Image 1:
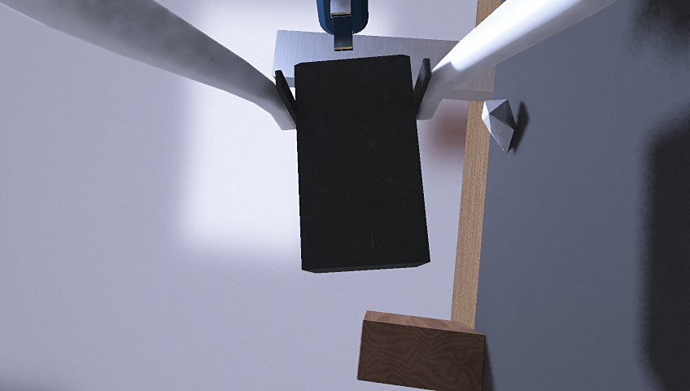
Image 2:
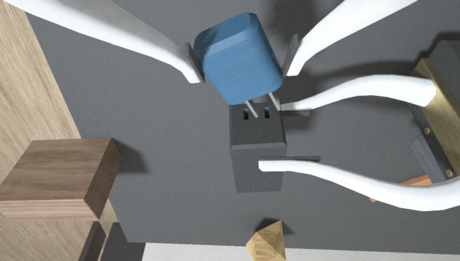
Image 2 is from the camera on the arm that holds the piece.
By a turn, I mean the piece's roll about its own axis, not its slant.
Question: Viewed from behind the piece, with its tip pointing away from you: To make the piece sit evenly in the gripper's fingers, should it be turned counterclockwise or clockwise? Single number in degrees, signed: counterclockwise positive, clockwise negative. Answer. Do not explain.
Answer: 0
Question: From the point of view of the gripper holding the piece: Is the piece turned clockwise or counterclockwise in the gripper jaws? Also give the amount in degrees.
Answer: 0°
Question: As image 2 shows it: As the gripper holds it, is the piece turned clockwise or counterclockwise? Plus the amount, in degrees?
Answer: 0°
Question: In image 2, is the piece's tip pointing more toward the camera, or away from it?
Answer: away
